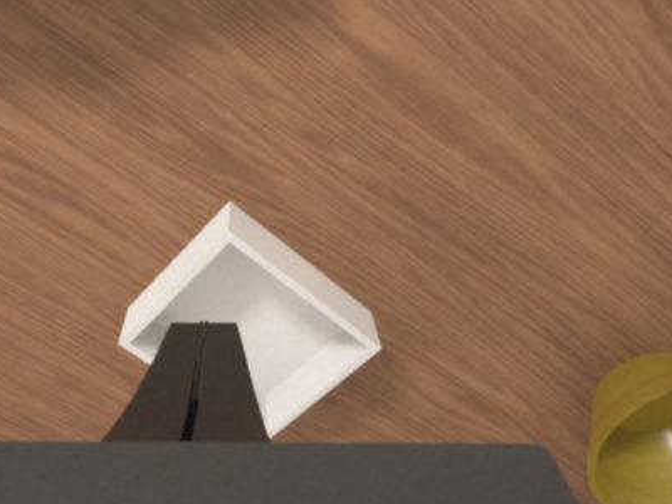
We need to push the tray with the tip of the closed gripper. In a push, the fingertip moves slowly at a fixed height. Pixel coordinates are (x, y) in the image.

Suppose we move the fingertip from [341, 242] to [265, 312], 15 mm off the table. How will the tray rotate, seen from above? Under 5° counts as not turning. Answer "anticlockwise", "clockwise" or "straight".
straight
